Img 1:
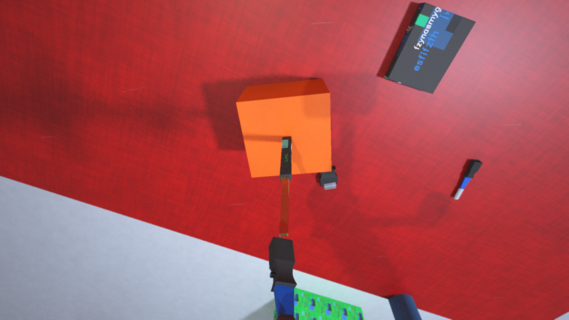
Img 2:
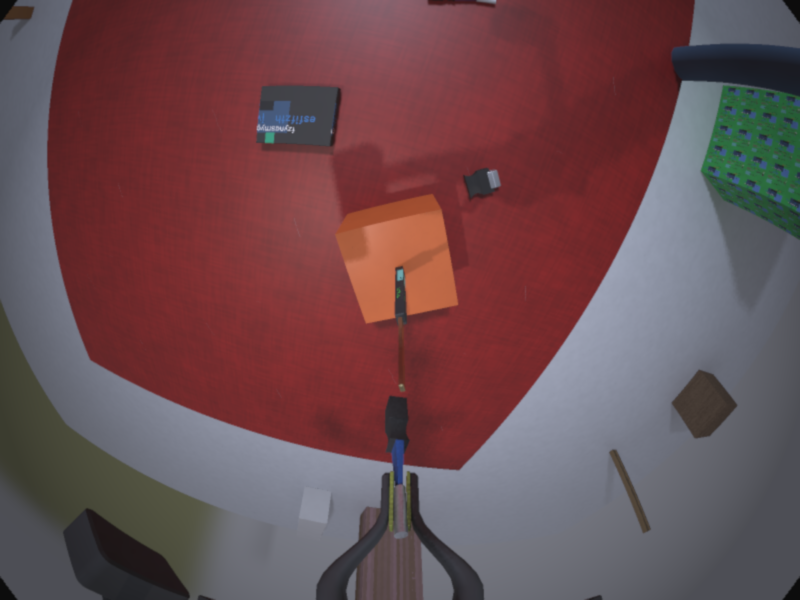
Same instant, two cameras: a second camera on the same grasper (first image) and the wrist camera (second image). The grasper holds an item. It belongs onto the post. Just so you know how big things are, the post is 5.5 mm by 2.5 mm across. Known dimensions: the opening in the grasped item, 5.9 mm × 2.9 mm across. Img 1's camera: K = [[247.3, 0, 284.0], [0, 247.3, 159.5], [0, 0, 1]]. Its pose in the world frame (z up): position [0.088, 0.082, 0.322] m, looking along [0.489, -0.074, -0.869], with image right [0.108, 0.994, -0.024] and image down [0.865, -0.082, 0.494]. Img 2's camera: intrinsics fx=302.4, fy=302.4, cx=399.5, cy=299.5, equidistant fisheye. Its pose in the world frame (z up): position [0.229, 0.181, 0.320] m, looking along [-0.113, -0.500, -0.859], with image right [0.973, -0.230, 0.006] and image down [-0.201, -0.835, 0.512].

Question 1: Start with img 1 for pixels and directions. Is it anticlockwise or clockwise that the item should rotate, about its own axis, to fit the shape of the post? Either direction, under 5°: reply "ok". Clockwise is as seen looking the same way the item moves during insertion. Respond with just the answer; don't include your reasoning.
anticlockwise
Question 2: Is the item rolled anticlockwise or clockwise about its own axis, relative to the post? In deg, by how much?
26° clockwise
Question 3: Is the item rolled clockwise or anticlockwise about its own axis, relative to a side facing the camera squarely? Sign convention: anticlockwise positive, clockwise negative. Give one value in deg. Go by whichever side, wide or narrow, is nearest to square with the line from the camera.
-22
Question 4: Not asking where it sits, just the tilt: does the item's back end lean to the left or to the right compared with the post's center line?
right
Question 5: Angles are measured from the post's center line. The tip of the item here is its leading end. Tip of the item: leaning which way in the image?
Left
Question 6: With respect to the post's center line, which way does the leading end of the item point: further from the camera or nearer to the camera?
nearer
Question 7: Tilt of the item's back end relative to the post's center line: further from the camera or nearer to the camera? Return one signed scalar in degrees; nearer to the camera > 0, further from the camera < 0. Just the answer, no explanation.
-2
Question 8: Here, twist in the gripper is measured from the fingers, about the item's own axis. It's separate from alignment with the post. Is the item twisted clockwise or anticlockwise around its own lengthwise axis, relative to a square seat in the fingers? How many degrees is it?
12° clockwise
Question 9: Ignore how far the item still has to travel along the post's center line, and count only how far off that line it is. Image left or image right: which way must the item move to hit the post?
Image right
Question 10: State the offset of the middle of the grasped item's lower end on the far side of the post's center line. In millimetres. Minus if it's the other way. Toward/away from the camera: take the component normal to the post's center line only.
-3.4
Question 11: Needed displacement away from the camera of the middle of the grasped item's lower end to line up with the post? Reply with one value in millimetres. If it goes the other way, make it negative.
3.4
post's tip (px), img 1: [283, 235]
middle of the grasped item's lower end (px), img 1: [280, 243]
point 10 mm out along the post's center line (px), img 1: [283, 248]
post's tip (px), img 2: [401, 388]
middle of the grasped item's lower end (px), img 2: [395, 404]
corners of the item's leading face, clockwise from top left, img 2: [389, 394], [407, 397], [401, 413], [384, 411]
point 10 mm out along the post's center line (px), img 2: [402, 403]
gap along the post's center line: 9.0 mm
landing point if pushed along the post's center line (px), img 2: [395, 391]
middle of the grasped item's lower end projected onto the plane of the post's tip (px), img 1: [281, 231]
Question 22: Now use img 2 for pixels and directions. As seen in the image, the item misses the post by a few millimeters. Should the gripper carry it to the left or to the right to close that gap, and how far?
To the right, 3.2 mm
